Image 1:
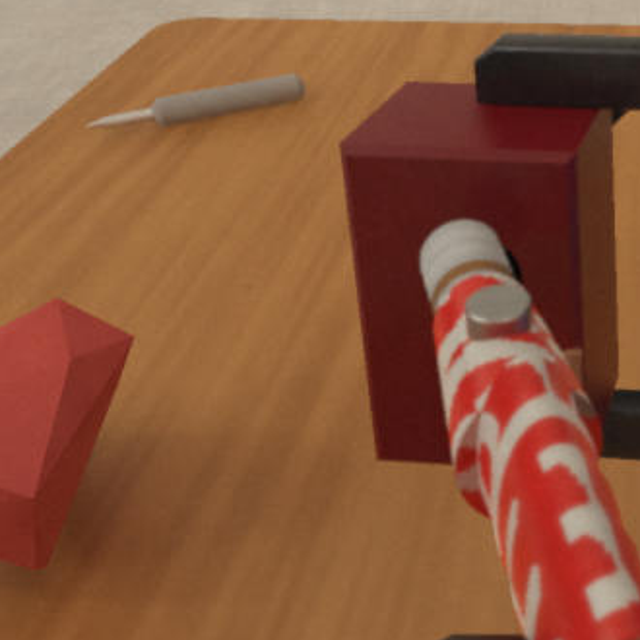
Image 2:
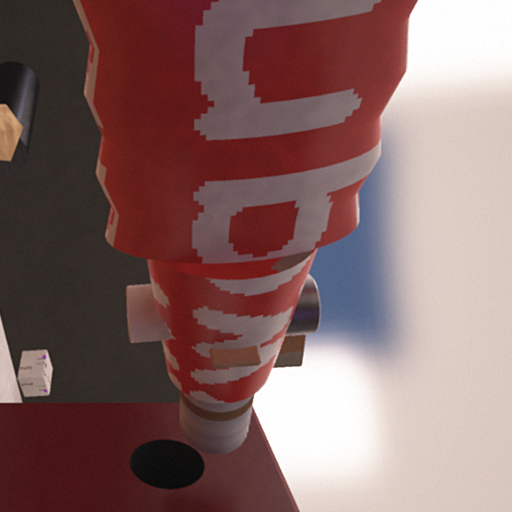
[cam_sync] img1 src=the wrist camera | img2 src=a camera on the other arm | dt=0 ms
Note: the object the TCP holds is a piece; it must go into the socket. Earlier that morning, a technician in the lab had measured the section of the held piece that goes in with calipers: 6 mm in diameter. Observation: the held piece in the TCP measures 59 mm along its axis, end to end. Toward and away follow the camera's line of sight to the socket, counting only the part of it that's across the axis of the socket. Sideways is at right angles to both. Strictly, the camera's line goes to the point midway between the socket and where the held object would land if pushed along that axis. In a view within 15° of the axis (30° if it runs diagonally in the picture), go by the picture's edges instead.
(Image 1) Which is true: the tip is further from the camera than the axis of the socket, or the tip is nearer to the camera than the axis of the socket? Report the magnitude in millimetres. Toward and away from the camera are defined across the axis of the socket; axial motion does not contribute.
3.4 mm nearer
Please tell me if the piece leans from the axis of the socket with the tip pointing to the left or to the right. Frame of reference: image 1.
left
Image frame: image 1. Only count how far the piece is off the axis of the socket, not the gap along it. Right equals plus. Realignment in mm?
2.1 mm
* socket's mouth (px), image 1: x=479, y=275
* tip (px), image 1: x=460, y=253
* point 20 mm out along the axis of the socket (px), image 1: x=389, y=427
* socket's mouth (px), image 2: x=166, y=462
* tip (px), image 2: x=213, y=423
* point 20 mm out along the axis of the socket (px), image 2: x=174, y=252
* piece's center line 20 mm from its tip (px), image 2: x=227, y=260
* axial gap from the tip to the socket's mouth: 4.2 mm
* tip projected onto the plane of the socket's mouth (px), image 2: x=210, y=462
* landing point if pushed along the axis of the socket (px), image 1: x=476, y=229
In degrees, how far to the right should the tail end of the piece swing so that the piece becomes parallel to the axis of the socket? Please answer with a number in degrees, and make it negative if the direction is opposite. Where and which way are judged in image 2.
1
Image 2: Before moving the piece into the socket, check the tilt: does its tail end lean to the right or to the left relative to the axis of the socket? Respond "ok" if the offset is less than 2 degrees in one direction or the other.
ok
